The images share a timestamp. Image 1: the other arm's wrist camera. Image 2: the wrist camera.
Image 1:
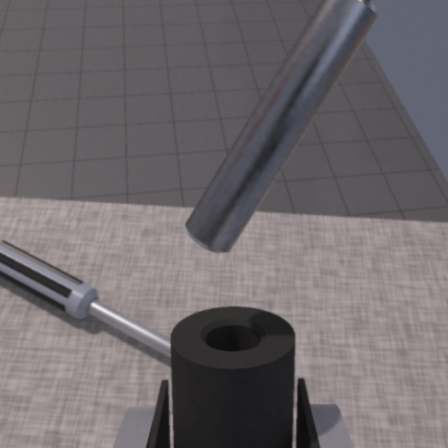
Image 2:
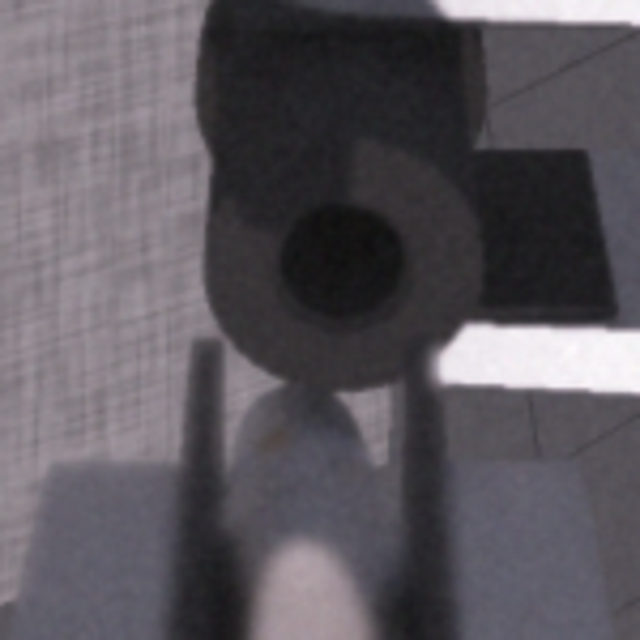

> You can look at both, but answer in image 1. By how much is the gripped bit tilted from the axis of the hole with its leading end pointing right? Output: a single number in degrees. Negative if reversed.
-31

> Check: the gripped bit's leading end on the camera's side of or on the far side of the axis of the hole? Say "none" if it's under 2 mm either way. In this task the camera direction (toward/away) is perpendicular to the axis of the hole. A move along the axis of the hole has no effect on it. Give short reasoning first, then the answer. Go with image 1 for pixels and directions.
Image 1: leading end at [205, 240], hole at [233, 334]
Image 2: leading end at [298, 450], hole at [343, 267]
Let g be the gap along the axis, d the offset away from image 1's camera, and s the offset to the right in image 1
s ≈ -3.4 mm
In image 1 it looks 11.7 mm out along the axis: 0.88 g + 0.48 d + 0.01 s = 11.7
In image 2 it looks -2.5 mm across the axis (right is positive): -1.0 d - 0.02 s = -2.5
Solving: g = 11.9 mm, d = 2.6 mm
So: Far side

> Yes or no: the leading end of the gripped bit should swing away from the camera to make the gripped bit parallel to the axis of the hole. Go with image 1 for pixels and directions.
No
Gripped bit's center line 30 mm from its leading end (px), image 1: [332, 34]
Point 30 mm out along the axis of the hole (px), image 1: [232, 101]
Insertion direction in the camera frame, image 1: [0.00, 0.97, 0.23]
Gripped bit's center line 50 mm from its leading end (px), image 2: [307, 560]
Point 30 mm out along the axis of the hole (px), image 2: [346, 624]
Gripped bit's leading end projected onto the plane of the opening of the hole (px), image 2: [300, 323]
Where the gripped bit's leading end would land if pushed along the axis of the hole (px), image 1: [206, 325]

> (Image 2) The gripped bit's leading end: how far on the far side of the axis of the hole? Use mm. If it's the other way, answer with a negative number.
+3.5
